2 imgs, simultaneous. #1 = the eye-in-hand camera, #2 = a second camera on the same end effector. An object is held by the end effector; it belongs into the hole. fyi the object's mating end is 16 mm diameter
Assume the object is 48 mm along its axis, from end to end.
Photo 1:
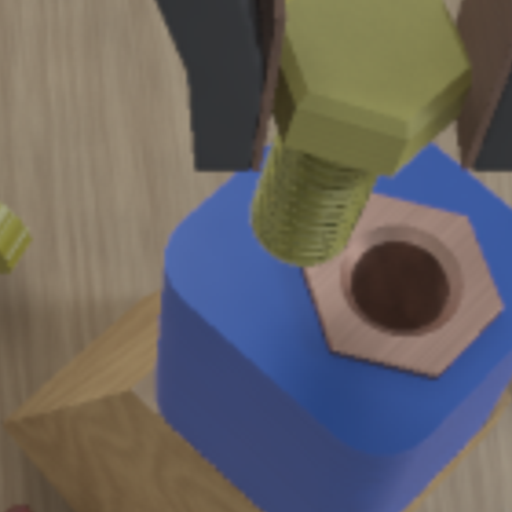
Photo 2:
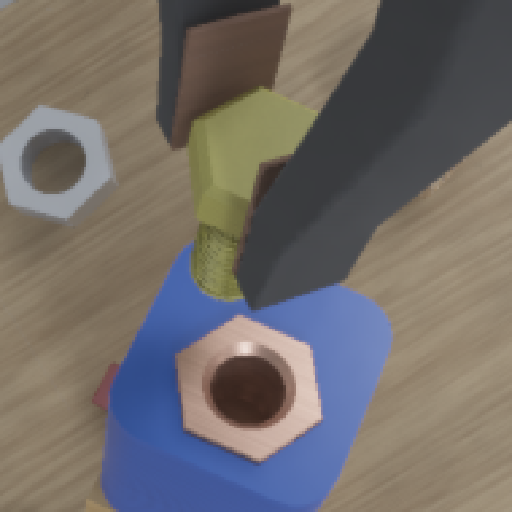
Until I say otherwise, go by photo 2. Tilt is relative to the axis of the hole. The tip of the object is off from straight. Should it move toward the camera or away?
toward

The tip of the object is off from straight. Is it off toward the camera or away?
away

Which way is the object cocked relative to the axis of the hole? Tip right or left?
left

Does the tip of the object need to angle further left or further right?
Further right

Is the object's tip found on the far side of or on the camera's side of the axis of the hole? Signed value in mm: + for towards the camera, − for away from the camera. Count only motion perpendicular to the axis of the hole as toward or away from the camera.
-14.9

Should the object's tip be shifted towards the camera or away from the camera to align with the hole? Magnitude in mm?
towards, 14.9 mm

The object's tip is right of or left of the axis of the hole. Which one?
left

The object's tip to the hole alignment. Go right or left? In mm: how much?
right, 12.1 mm

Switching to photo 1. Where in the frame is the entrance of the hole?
(402, 279)

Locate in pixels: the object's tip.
(299, 223)

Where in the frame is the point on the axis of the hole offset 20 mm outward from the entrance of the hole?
(424, 220)

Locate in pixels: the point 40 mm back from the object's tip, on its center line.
(359, 74)

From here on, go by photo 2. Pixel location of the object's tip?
(225, 267)

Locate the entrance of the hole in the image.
(249, 385)

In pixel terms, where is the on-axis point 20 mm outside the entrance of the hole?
(264, 345)

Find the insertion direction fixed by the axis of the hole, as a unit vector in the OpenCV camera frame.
[-0.02, 0.45, 0.90]

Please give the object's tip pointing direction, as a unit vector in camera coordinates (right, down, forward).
[-0.06, 0.37, 0.93]

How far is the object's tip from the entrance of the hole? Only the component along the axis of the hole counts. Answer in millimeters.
19.5 mm

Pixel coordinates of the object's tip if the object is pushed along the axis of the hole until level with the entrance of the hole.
(214, 310)

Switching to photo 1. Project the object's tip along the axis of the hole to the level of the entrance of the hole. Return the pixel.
(286, 281)

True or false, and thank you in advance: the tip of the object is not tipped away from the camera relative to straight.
True

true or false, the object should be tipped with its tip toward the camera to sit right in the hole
false
